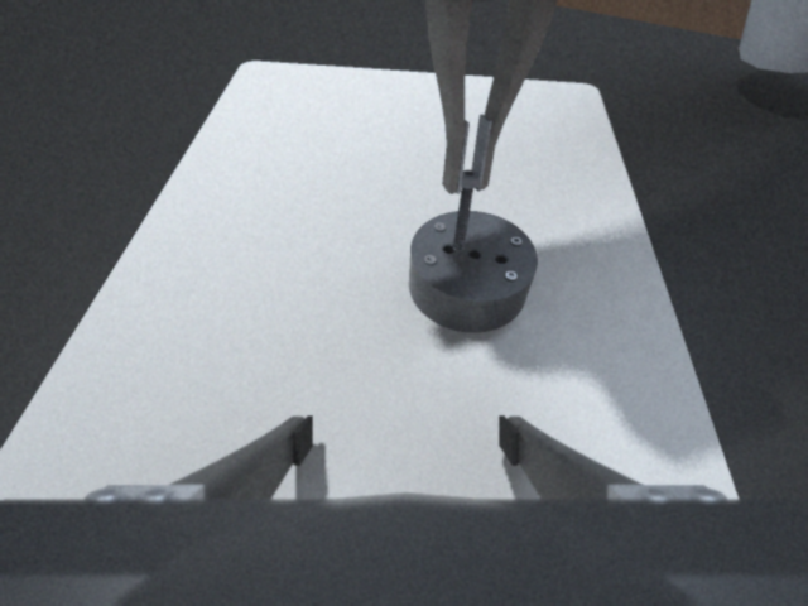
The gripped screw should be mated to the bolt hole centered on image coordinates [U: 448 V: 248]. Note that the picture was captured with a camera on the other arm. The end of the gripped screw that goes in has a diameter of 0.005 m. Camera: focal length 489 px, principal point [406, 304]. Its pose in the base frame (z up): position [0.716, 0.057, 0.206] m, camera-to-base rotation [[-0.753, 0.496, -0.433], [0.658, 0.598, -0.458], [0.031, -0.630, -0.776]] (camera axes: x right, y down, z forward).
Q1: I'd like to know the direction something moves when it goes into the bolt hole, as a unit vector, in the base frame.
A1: [0.00, 0.00, -1.00]
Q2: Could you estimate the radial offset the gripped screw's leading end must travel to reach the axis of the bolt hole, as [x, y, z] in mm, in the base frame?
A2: [-2.5, -7.5, 0.0]
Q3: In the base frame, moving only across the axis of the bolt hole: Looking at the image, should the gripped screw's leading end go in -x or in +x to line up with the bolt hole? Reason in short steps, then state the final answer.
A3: Move right ≈ -4.2 mm, along [-0.64, 0.77, 0.00]
Move away from the camera ≈ 6.6 mm, along [-0.77, -0.64, 0.00]
x: -4.2 × -0.64 + 6.6 × -0.77 = -2.4 mm
So: -x
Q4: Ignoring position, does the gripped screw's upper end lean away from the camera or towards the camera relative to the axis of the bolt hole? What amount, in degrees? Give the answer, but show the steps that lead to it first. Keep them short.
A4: Tip at [458, 247]
30 mm back along its center line: [468, 184]
If it were straight, that would be at [467, 191]
The difference has a component of 8.4 px away from the camera
At about 1.6 px/mm, that's 8.4 / 1.6 = 5.2 mm
Its upper end leans asin(5.2 / 30) = 10° that way, so its tip points towards the camera
So: 10° away
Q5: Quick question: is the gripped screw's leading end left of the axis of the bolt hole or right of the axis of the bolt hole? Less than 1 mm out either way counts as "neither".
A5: Right
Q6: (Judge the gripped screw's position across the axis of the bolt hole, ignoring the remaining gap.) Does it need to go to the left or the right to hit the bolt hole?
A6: left
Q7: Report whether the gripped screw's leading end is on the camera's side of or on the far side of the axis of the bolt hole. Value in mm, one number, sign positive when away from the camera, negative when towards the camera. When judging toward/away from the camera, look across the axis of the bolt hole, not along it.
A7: -6.6
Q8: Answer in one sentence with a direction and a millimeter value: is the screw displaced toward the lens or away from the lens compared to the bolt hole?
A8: It is displaced 6.6 mm toward the lens.
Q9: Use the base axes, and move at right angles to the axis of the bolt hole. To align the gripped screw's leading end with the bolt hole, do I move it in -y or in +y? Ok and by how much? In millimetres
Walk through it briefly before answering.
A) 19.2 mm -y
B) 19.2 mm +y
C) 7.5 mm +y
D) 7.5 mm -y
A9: Move right ≈ -4.2 mm, along [-0.64, 0.77, 0.00]
Move away from the camera ≈ 6.6 mm, along [-0.77, -0.64, 0.00]
y: -4.2 × 0.77 + 6.6 × -0.64 = -7.5 mm
So: D
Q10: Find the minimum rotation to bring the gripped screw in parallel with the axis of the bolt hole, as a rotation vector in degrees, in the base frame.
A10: [-7, 8, 0]
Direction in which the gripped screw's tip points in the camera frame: [-0.06, 0.75, 0.65]
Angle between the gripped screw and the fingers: 1°
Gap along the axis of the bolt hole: 7.6 mm
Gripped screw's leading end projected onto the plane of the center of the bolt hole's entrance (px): [456, 260]
